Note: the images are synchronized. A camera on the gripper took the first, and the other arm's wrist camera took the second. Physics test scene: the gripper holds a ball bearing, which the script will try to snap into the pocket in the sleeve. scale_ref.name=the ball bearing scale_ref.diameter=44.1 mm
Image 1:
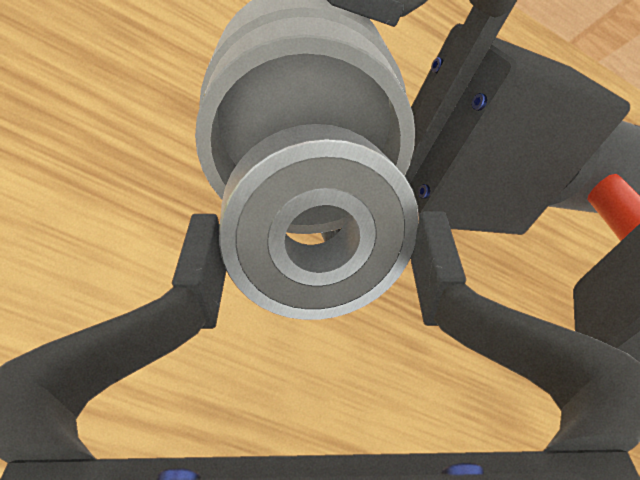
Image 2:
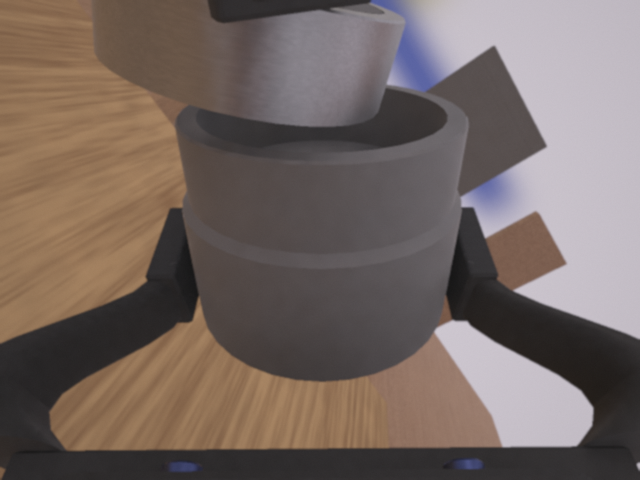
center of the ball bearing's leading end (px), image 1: [313, 214]
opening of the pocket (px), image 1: [307, 151]
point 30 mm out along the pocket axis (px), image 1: [312, 232]
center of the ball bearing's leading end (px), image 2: [248, 71]
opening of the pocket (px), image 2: [322, 109]
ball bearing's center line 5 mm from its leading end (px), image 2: [252, 39]
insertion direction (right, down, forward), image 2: [0.00, 0.85, 0.53]
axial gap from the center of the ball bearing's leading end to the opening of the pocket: 7.5 mm
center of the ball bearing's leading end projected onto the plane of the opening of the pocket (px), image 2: [252, 118]
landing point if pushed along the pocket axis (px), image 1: [312, 197]
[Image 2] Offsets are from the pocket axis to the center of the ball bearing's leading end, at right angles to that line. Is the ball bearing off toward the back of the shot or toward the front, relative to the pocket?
Toward the front
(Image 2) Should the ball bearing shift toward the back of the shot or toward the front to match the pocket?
Toward the back
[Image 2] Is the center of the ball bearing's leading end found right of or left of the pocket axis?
left
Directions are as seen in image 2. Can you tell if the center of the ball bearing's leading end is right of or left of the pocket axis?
left
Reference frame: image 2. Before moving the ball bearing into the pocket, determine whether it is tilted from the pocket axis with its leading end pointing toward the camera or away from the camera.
away
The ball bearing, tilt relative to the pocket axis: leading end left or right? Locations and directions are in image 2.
left
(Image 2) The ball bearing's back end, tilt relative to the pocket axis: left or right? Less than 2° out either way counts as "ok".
right
